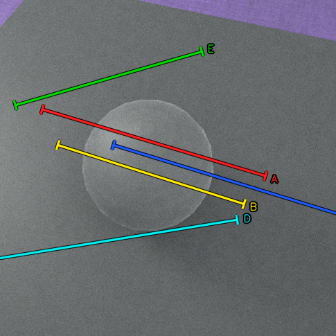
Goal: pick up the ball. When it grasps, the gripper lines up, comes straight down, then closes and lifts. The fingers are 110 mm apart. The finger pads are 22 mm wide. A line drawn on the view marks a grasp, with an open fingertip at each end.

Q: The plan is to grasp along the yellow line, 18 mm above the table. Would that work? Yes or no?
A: Yes
